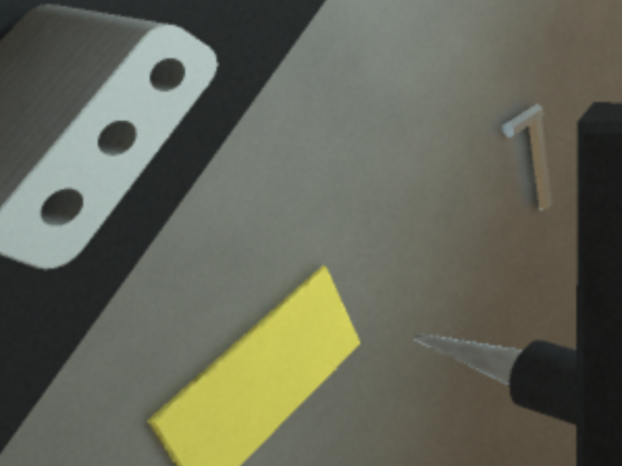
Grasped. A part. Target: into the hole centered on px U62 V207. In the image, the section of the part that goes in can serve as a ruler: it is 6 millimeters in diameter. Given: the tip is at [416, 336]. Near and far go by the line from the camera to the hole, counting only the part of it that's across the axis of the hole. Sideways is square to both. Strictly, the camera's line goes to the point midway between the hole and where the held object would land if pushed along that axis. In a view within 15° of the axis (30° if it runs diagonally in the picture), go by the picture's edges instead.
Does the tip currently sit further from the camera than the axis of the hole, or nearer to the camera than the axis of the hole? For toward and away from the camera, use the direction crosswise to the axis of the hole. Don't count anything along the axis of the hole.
Further

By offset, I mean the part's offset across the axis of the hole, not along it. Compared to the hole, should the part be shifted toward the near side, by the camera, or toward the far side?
Toward the near side, 30.7 mm.

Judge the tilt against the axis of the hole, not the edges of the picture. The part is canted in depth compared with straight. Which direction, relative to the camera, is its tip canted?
Away from the camera

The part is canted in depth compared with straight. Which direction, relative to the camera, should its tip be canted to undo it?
Toward the camera
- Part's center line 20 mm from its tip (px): [500, 363]
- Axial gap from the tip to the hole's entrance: 63.4 mm
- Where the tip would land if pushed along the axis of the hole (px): [195, 259]
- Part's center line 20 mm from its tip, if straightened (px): [502, 366]
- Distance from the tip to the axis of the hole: 30.7 mm
